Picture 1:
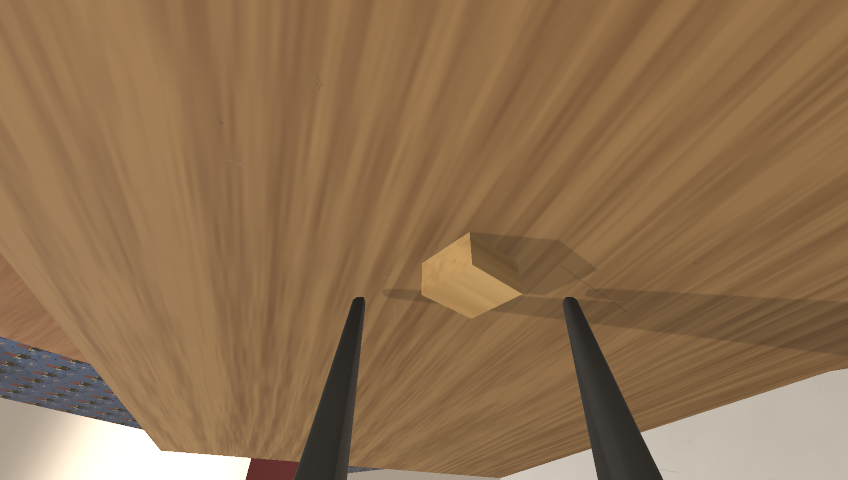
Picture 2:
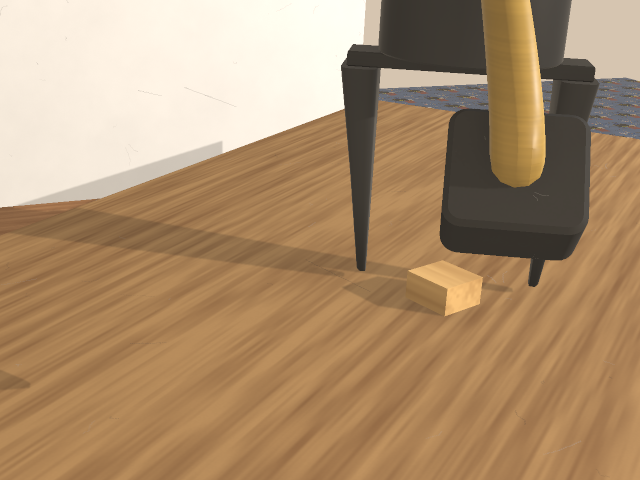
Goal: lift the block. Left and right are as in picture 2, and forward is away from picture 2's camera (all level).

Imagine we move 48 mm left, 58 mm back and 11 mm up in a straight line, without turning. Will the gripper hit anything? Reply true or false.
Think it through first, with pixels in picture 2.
Path of the gripper's tip: (446, 276) to (340, 303)
Height above the table: 4 mm to 15 mm
Nothing is in the way.
Answer: false
